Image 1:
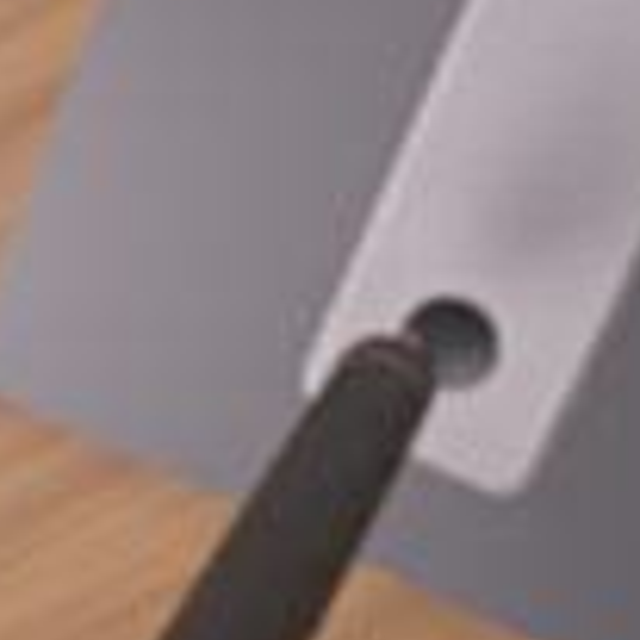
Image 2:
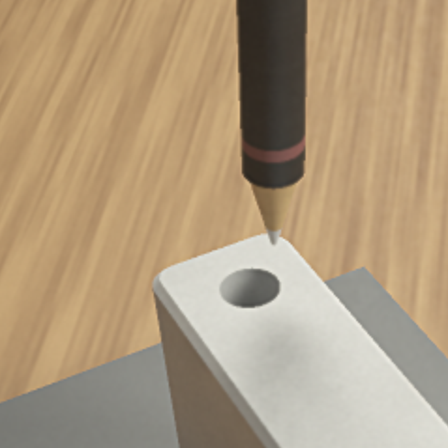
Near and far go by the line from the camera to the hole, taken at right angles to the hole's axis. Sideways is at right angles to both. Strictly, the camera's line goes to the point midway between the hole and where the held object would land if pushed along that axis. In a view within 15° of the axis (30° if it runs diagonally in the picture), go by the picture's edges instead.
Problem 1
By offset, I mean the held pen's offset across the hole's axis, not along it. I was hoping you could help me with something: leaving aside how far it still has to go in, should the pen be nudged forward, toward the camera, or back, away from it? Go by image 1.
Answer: back
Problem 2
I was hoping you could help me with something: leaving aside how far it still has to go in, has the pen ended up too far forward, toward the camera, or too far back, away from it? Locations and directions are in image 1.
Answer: forward
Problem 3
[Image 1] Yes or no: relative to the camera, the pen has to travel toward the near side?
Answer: No
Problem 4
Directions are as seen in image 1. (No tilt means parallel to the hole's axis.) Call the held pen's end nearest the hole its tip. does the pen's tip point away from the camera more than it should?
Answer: yes
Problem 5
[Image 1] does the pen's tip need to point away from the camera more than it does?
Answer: no
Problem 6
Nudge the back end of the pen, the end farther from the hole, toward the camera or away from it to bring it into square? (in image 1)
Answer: Away from it
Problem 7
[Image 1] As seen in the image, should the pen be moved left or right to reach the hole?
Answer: Right
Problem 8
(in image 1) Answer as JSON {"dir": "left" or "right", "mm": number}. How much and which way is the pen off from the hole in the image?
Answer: {"dir": "left", "mm": 3.0}
